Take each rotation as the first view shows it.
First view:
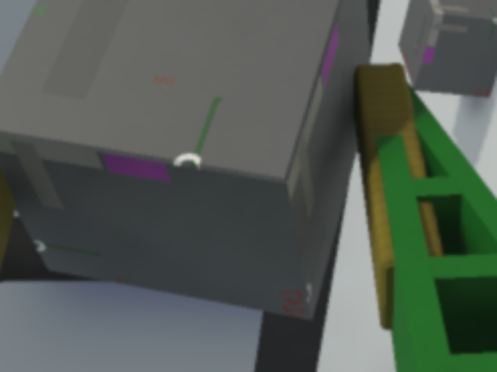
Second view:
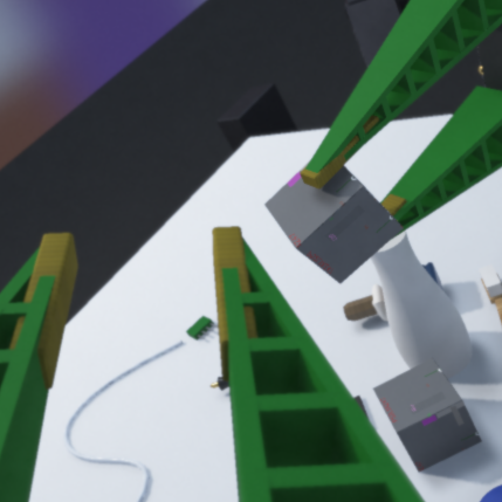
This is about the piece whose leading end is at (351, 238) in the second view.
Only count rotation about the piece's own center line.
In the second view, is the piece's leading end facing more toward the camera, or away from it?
Toward
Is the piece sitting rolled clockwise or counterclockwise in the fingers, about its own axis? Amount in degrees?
Clockwise, 17°
